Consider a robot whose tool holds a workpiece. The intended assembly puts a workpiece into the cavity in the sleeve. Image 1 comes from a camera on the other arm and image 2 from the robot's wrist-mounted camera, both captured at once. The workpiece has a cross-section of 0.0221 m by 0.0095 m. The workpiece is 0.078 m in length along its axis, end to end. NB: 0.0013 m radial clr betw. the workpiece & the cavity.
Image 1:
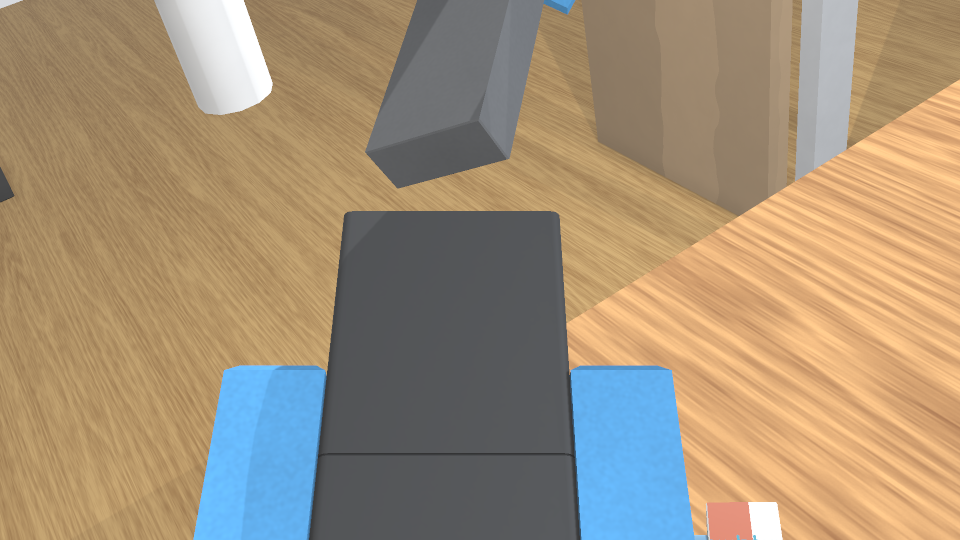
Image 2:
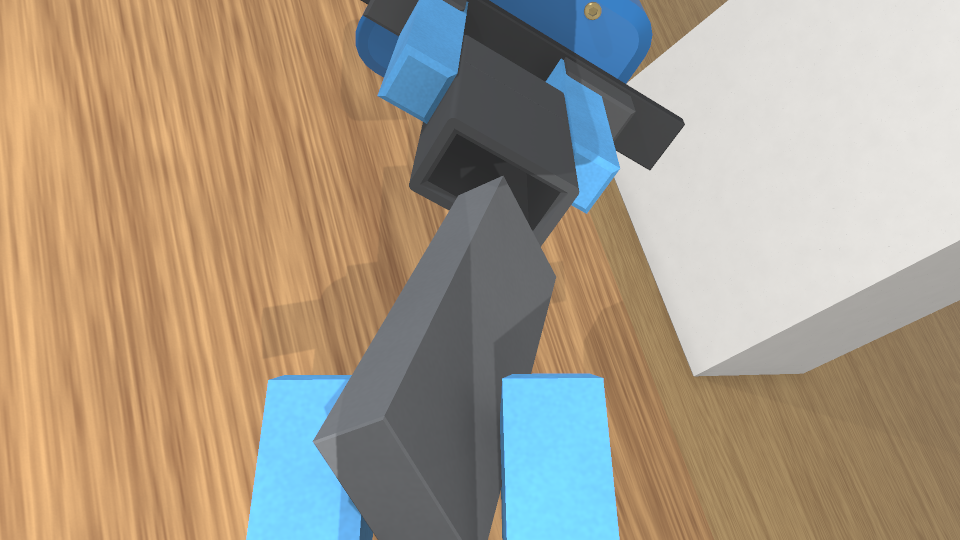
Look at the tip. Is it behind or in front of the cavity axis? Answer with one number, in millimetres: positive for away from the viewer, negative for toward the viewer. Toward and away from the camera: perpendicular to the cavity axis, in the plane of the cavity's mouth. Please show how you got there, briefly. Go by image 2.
Image 2: tip at (508, 236), cavity at (494, 188)
Image 1: tip at (435, 156), cavity at (453, 249)
Let g be the gap along the axis, d the offset away from image 2's camera, and s the offset to the right in image 2
s ≈ 2.9 mm
In image 2 it looks 8.7 mm out along the axis: 0.43 g + 0.9 d - 0.02 s = 8.7
In image 1 it looks 14.8 mm out along the axis: 0.81 g - 0.52 d + 0.28 s = 14.8
Solving: g = 18.0 mm, d = 1.1 mm
=> +1.1
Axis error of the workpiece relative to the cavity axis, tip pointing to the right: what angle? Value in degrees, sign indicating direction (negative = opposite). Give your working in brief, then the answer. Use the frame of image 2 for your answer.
Tip at (508, 236)
50 mm back along its center line: (450, 376)
If it were straight, that would be at (507, 404)
The difference has a component of 57.2 px to the left
At about 7.17 px/mm, that's 57.2 / 7.17 = 8.0 mm
Its tail end leans asin(8.0 / 50) = 9° that way, so its tip points to the right
=> +9
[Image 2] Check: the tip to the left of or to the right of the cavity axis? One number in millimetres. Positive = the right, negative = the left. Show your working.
Tip at (508, 236), cavity at (494, 188)
Gap along the axis ≈ 18.0 mm
Pushed straight in, it lands at (508, 194)
Its miss has a component of 14.2 px to the right
Scale that way ≈ 4.9 px/mm
Offset = 14.2 / 4.9 = 2.9 mm
=> +2.9
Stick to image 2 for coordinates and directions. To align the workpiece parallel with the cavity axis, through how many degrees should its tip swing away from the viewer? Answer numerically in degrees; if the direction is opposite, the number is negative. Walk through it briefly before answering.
Tip at (508, 236)
50 mm back along its center line: (450, 376)
If it were straight, that would be at (507, 404)
The difference has a component of 23.7 px toward the viewer
At about 5.71 px/mm, that's 23.7 / 5.71 = 4.2 mm
Its tail end leans asin(4.2 / 50) = 5° that way, so its tip points away from the viewer
=> -5
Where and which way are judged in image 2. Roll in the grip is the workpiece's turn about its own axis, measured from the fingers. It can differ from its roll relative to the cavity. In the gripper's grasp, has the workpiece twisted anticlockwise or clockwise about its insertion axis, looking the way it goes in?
Anticlockwise
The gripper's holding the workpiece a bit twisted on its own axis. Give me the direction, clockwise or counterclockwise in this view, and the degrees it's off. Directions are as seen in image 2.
Counterclockwise, 28°
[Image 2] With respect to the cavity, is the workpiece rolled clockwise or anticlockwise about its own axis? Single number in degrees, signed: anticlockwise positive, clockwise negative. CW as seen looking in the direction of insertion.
-31
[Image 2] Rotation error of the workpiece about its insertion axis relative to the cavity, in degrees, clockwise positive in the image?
+31
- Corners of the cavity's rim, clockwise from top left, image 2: (456, 135), (560, 194), (529, 238), (426, 183)
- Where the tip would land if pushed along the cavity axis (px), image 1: (432, 247)
